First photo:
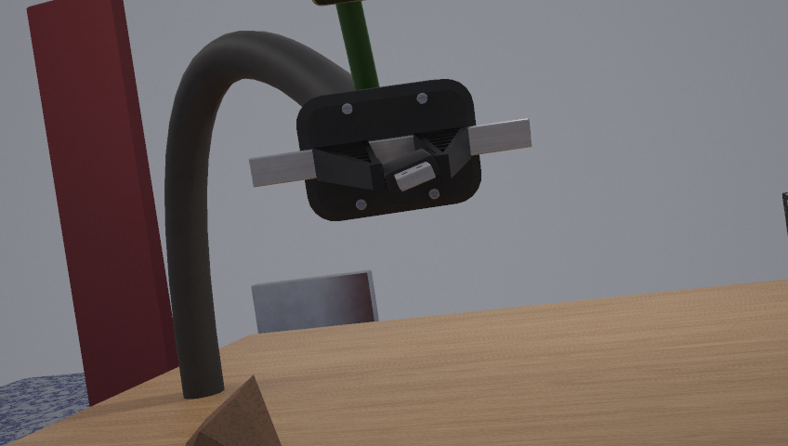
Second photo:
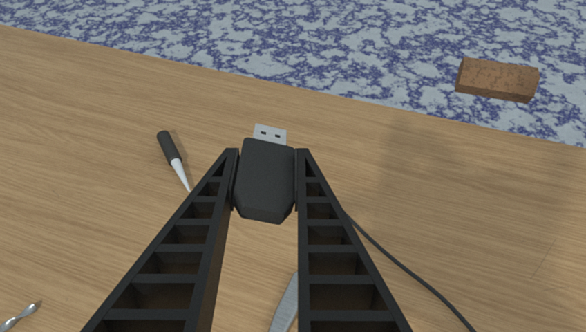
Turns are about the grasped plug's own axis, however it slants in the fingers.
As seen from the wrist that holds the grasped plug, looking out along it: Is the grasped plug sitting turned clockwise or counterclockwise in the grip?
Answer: Clockwise
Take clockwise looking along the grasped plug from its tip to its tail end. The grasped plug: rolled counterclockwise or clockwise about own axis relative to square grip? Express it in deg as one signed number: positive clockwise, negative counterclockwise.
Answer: -14.7
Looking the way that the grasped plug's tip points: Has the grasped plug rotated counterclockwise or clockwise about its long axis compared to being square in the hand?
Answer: Clockwise
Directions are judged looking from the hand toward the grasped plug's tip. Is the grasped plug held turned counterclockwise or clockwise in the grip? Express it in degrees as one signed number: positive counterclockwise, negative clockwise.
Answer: -14.7
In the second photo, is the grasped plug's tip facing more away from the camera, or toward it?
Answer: Away
